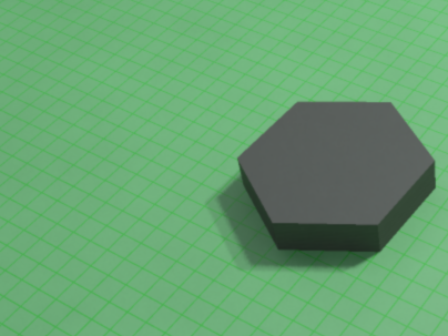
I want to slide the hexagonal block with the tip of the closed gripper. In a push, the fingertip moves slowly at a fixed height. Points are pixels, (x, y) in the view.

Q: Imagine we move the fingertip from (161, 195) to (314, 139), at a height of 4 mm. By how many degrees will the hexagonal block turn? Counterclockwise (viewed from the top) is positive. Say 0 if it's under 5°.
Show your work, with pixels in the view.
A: In the view, it goes mostly right.
The center of mass is at (336, 172). Projected to the push's height, it's at (337, 177).
The push's line passes above the center of mass.
Pushing right, above the center of mass, turns it clockwise.
Answer: -30
